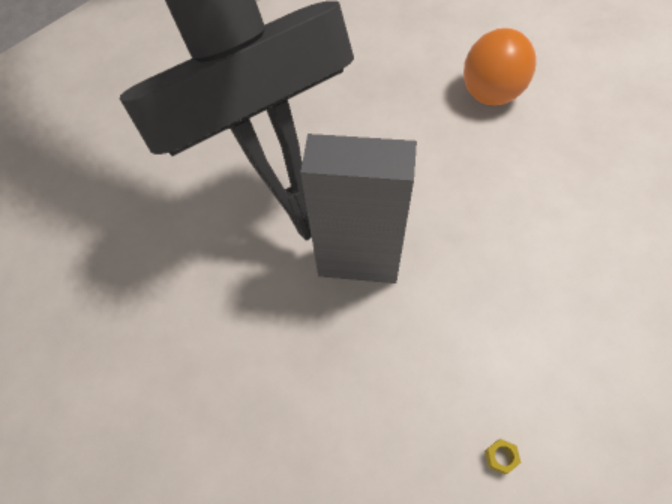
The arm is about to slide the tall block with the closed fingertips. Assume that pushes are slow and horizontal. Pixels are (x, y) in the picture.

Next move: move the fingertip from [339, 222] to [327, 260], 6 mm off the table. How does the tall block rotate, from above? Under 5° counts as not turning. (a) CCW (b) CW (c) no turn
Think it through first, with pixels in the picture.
In the picture, it goes mostly down.
The center of mass is at [359, 220]. Projected to the push's height, it's at [358, 261].
The push's line passes left of the center of mass.
Pushing down, left of the center of mass, turns it counterclockwise.
Answer: a
